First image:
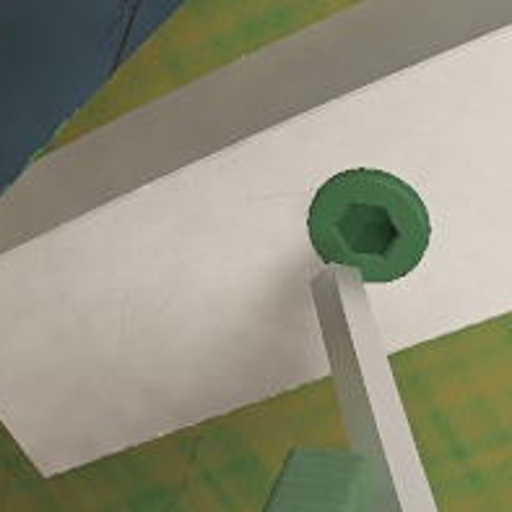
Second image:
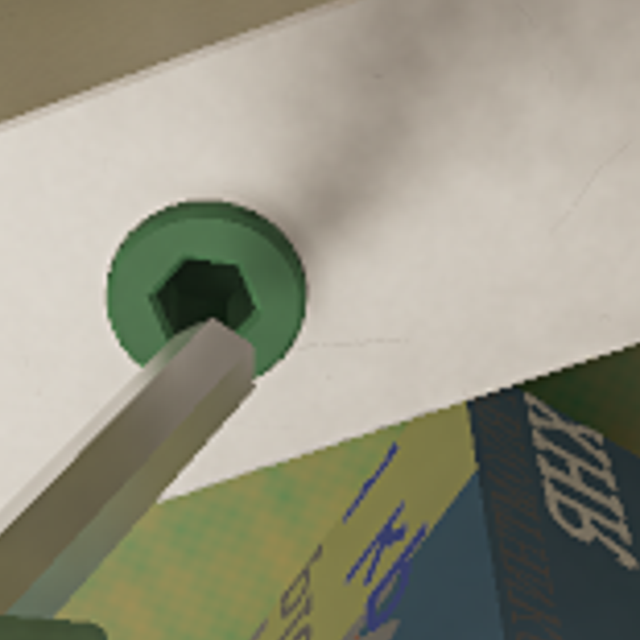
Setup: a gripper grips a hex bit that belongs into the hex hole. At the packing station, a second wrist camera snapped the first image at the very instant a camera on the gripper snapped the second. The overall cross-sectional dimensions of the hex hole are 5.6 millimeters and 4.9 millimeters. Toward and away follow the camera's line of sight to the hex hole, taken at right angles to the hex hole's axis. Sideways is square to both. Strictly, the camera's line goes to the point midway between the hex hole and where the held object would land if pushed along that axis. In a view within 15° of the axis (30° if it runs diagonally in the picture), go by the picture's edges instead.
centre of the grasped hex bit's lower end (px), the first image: (336, 285)
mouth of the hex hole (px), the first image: (366, 232)
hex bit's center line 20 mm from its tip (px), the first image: (375, 423)
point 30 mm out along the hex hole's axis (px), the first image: (277, 447)
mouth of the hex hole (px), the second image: (205, 304)
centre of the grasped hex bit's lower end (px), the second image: (217, 359)
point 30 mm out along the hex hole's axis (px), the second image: (181, 606)
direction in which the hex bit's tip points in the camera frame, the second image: [0.38, -0.41, 0.83]
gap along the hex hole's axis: 7.9 mm
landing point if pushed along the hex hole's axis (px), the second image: (221, 294)
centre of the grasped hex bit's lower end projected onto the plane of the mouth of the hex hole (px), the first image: (357, 238)
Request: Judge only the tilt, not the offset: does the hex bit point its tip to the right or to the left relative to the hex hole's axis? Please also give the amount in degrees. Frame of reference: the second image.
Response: 21° right
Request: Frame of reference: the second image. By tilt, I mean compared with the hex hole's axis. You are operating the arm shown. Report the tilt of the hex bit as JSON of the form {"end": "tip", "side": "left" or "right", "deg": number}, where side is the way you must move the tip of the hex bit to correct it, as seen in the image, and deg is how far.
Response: {"end": "tip", "side": "left", "deg": 21}
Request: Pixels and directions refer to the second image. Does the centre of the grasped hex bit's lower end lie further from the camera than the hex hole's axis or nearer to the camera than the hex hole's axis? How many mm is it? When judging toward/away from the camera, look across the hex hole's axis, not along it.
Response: 0.7 mm nearer
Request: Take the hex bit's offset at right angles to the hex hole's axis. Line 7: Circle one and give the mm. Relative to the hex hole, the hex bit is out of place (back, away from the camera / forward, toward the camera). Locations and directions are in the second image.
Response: Forward, toward the camera, 0.7 mm
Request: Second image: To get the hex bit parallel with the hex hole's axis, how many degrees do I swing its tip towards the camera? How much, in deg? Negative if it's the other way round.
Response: -2
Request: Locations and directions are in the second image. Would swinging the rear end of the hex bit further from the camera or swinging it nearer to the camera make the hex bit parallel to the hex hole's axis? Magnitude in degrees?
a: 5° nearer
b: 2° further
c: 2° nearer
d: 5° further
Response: c
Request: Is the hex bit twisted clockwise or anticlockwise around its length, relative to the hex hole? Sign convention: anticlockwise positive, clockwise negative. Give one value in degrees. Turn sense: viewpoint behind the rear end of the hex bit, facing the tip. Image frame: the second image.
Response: -18
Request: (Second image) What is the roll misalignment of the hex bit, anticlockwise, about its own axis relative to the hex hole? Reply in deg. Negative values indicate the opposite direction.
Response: -18
